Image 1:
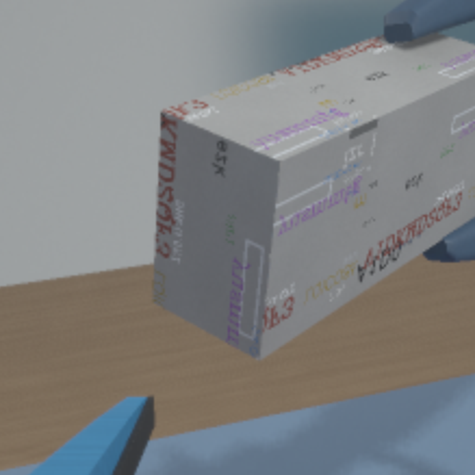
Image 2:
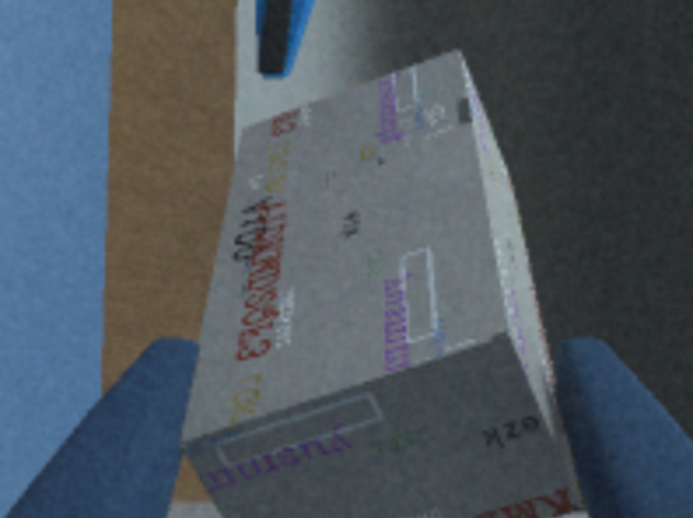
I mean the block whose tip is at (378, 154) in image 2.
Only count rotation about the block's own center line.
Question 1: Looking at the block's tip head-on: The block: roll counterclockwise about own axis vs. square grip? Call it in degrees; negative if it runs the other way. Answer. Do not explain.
-21
